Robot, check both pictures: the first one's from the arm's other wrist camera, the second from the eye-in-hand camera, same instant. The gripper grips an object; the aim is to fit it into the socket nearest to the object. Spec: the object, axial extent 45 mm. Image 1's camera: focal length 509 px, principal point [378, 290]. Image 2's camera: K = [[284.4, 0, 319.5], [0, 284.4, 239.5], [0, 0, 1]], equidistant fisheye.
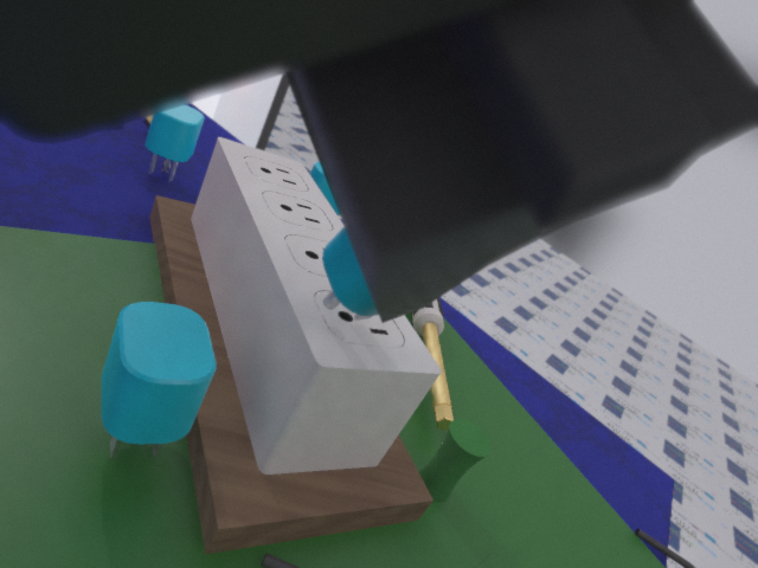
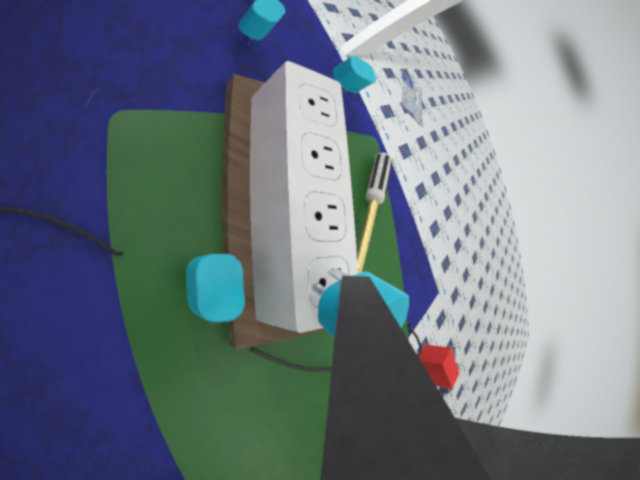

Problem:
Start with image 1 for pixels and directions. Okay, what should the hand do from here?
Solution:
Tilt the object's back end 15° to the left and 21° away from the viewer, pivoting on its tip. Roll it 13° clockwise, as seen from its back end. Move the object 7.7 mm to the right and 5.7 mm away from the viewer. Then slide it straight in.
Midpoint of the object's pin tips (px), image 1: [342, 302]
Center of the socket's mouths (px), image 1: [359, 318]
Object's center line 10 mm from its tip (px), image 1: [359, 288]
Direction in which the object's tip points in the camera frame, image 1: [-0.56, 0.45, 0.69]
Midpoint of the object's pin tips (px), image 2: [323, 283]
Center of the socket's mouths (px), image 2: [330, 281]
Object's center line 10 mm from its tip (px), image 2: [335, 291]
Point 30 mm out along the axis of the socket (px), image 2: [369, 281]
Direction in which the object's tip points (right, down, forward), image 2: [-0.59, -0.33, 0.74]
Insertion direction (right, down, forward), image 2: [-0.63, 0.11, 0.77]
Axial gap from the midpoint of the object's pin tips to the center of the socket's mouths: 5.5 mm
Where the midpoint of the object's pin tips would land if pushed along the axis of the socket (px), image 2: [317, 282]
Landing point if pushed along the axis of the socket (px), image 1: [336, 314]
